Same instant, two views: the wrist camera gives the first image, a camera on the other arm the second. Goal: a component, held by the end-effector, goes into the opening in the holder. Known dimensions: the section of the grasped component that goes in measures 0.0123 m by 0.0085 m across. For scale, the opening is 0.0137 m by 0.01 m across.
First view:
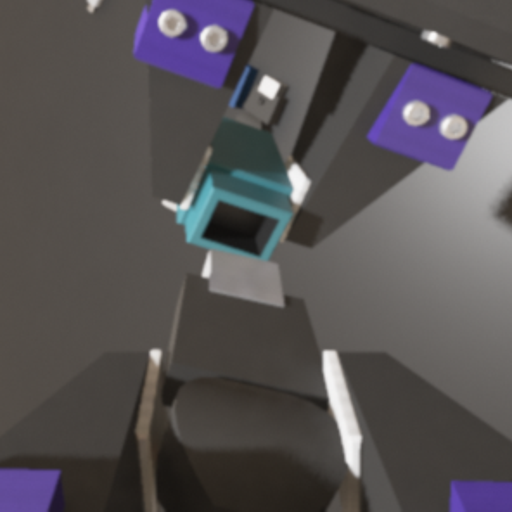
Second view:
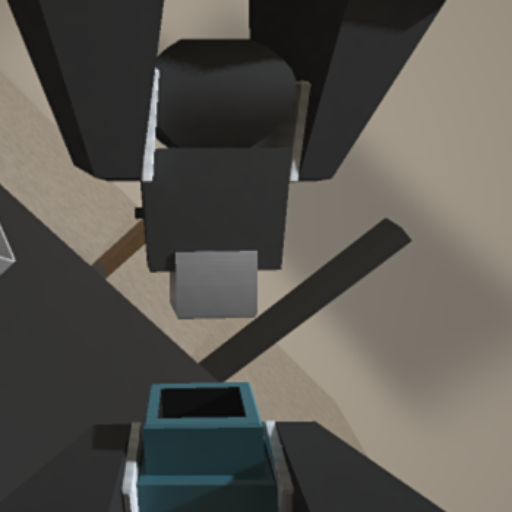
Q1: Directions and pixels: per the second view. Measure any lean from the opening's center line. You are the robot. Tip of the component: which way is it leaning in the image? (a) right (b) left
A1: b
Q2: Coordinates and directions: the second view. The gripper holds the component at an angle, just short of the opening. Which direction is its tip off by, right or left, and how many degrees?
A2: Left, 3 degrees
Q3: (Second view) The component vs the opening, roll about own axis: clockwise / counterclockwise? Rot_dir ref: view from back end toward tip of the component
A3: Counterclockwise
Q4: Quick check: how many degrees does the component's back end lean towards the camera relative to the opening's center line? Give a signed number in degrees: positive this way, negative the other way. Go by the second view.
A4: -4
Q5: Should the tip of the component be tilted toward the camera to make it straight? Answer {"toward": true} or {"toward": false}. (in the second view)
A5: {"toward": false}
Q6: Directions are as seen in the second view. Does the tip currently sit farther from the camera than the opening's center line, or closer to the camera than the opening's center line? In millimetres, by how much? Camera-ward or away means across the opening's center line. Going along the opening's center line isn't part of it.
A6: 0.4 mm closer
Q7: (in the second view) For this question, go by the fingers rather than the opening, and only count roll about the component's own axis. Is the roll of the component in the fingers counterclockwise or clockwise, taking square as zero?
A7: Clockwise
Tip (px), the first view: [237, 273]
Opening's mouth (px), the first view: [239, 229]
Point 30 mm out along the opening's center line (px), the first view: [262, 341]
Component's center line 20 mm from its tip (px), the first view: [242, 367]
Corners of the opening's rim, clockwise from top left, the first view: [218, 199], [280, 219], [260, 257], [199, 238]
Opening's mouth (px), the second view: [200, 401]
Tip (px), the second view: [211, 311]
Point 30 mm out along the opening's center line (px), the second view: [189, 222]
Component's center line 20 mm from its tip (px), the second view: [211, 186]
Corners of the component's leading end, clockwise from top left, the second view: [171, 306], [240, 305], [254, 317], [178, 319]
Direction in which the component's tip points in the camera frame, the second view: [0.01, 1.00, 0.07]
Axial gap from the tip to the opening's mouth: 15.5 mm
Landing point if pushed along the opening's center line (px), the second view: [216, 402]
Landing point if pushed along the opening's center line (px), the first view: [229, 223]
